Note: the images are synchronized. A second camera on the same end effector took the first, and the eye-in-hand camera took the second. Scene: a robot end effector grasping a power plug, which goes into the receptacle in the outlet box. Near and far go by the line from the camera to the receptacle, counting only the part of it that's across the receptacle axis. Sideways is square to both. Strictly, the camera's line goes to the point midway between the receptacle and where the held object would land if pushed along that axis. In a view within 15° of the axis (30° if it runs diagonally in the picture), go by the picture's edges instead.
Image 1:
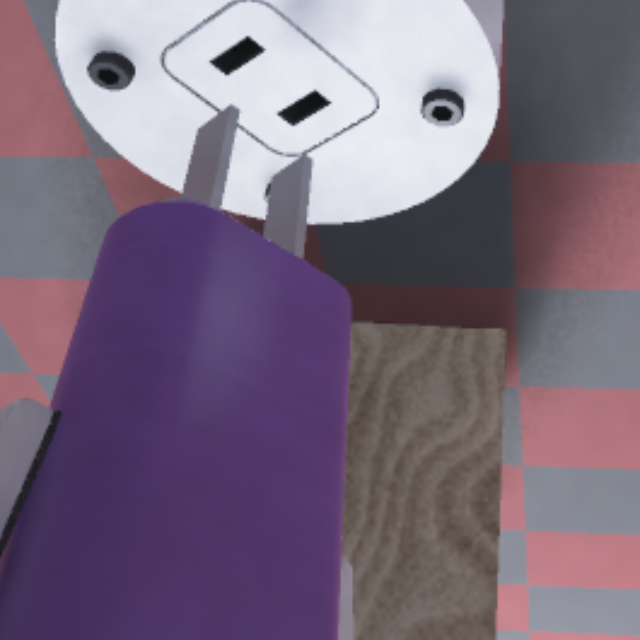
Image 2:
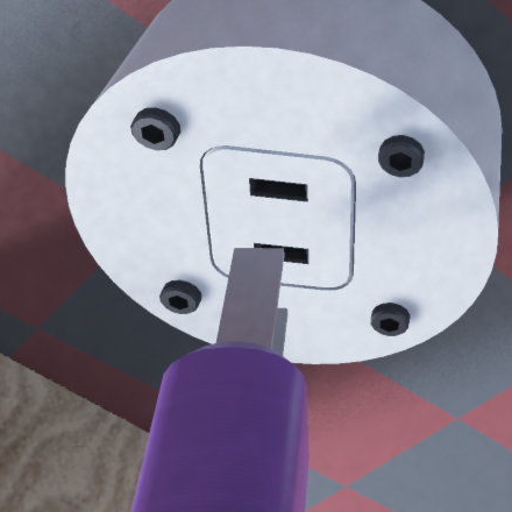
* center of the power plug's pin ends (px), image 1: (256, 142)
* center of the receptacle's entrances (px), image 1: (271, 82)
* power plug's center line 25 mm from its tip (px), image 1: (227, 316)
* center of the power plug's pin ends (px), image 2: (262, 280)
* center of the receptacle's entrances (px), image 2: (280, 222)
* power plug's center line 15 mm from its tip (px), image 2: (247, 380)
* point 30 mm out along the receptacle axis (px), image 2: (217, 406)
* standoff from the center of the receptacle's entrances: 10.2 mm
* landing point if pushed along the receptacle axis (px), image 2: (280, 227)
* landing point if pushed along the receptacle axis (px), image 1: (276, 86)

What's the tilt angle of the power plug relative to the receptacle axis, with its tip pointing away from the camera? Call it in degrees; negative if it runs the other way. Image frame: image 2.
-2

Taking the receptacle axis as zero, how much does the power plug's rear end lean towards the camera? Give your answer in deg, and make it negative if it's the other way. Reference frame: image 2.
-2

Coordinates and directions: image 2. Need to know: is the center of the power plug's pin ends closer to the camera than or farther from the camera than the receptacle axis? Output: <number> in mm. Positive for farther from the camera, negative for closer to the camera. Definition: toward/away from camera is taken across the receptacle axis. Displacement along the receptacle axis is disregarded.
0.9

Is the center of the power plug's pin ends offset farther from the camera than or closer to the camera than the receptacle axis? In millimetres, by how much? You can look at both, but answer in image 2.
0.9 mm farther

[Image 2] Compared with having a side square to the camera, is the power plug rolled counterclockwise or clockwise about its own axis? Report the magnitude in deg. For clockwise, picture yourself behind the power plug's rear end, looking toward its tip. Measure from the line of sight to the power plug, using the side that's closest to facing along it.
8° counterclockwise

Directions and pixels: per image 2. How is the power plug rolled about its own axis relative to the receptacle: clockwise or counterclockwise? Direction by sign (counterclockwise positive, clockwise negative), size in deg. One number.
0

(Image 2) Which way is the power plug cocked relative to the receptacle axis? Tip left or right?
left

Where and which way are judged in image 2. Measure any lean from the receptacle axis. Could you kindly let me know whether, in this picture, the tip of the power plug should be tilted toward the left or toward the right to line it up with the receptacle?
The tip should be tilted toward the right.
